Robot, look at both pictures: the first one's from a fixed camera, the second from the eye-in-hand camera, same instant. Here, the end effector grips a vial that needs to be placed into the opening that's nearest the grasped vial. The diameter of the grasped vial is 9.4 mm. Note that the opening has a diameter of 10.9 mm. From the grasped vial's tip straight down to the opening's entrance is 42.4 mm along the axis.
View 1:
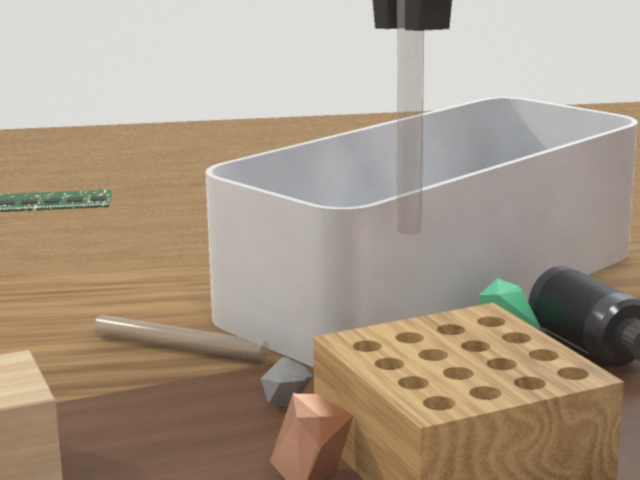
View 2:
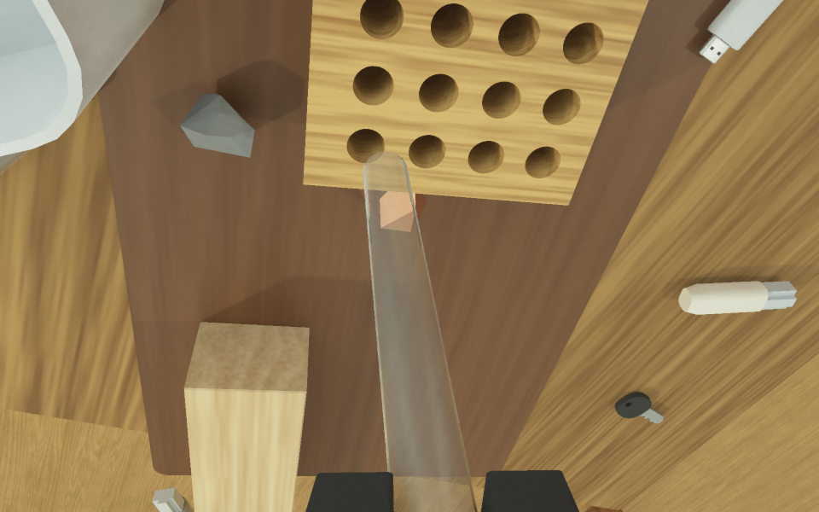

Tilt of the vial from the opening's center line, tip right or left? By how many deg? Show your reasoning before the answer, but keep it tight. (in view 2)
Tip at (384, 169)
50 mm back along its center line: (410, 348)
If it were straight, that would be at (410, 348)
The difference has a component of 0.3 px right
At about 7.04 px/mm, that's 0.3 / 7.04 = 0.0 mm
Its back end leans asin(0.0 / 50) = 0° that way
=> 0°

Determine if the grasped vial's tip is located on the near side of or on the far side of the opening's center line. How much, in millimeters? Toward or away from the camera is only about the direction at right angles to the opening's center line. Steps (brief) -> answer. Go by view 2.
View 2: tip at (384, 169), opening at (373, 86)
View 1: tip at (408, 230), opening at (409, 337)
Let g be the gap along the axis, d the offset away from view 2's camera, and s the offset to the right in view 2
s ≈ -0.1 mm
In view 2 it looks 16.9 mm out along the axis: 0.38 g + 0.92 d = 16.9
In view 1 it looks 38.9 mm out along the axis: 0.92 g - 0.27 d - 0.28 s = 38.9
Solving: g = 42.5 mm, d = 0.8 mm
=> far side, 0.8 mm

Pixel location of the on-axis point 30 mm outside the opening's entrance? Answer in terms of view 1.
(410, 262)

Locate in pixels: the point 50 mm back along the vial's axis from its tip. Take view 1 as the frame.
(410, 95)

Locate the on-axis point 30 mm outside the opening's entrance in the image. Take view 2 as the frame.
(380, 138)

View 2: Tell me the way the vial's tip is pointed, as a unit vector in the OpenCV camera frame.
[-0.11, -0.62, 0.77]

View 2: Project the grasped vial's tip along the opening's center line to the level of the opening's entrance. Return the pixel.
(373, 88)

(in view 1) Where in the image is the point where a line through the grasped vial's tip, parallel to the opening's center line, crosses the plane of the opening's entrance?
(408, 338)

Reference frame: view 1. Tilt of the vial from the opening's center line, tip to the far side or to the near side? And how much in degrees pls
0°

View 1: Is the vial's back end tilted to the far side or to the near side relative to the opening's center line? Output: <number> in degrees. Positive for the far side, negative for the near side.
0
